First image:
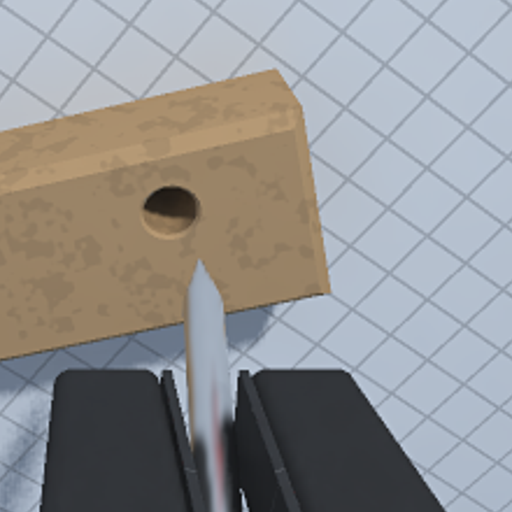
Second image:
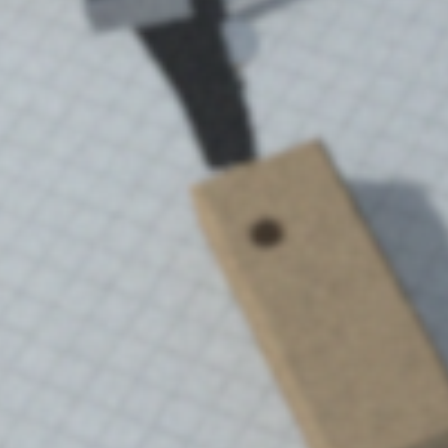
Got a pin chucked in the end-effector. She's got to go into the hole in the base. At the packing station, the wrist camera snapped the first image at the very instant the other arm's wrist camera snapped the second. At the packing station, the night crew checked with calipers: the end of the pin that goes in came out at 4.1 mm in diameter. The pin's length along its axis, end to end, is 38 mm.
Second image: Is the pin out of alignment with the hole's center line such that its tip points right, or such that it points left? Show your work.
Tip at (225, 172)
30 mm back along its center line: (231, 71)
If it were straight, that would be at (196, 61)
The difference has a component of 30.8 px right
At about 5.99 px/mm, that's 30.8 / 5.99 = 5.1 mm
Its back end leans asin(5.1 / 30) = 10° that way, so its tip points left
Final answer: left

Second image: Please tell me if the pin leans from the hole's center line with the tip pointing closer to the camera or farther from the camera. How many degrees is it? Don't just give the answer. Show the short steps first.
Tip at (225, 172)
30 mm back along its center line: (231, 71)
If it were straight, that would be at (196, 61)
The difference has a component of 14.7 px closer to the camera
At about 4.45 px/mm, that's 14.7 / 4.45 = 3.3 mm
Its back end leans asin(3.3 / 30) = 6° that way, so its tip points farther from the camera
Final answer: farther, 6 deg
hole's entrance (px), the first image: (170, 212)
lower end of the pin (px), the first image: (199, 261)
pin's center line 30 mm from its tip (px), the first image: (217, 506)
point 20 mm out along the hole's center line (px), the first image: (195, 302)
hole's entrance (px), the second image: (268, 232)
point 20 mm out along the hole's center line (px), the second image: (253, 167)
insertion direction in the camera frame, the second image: [0.01, 0.53, 0.85]
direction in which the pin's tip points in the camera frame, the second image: [-0.19, 0.47, 0.86]
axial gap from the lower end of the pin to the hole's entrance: 20.0 mm
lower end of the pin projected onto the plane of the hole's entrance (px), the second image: (241, 236)
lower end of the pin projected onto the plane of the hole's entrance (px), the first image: (173, 177)
